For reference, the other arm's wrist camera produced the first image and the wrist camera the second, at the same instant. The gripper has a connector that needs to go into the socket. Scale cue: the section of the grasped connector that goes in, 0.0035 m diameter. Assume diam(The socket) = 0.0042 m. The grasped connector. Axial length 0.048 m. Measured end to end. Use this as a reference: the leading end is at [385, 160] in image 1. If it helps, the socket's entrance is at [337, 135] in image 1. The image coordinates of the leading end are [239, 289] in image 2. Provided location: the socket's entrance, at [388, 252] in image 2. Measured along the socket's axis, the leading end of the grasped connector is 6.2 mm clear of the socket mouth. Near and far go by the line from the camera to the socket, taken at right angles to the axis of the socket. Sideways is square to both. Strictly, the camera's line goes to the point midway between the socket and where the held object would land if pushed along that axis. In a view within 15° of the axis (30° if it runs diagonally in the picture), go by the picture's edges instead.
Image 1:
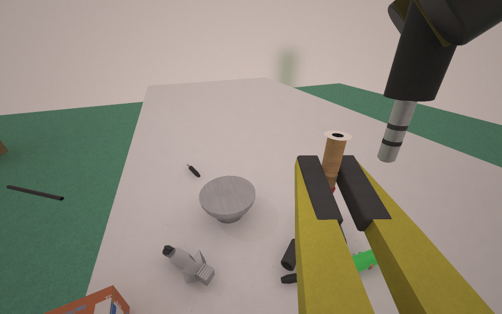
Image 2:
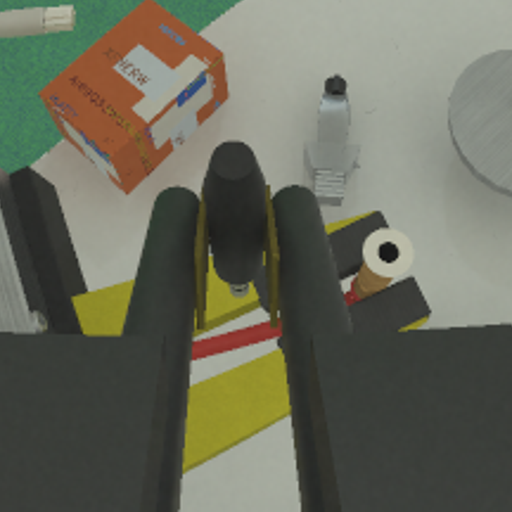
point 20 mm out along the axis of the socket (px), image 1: [351, 78]
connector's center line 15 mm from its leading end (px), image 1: [409, 91]
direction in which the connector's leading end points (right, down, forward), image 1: [0.04, 0.87, 0.48]
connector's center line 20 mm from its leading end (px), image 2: [237, 247]
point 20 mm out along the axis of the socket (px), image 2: [410, 212]
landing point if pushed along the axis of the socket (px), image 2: [239, 298]
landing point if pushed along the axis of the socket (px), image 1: [376, 182]
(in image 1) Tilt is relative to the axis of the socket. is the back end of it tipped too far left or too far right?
left
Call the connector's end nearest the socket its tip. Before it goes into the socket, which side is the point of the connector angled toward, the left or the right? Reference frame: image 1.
It's angled toward the right.
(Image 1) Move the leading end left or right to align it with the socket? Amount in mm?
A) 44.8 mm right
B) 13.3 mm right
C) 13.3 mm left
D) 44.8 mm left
C
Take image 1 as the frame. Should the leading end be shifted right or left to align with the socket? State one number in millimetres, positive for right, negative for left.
-13.3
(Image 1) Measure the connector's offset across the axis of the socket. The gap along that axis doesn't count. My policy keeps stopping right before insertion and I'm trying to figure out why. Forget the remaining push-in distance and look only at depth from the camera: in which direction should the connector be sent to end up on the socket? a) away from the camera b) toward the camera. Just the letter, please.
a
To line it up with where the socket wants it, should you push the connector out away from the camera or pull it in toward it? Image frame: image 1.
Push out
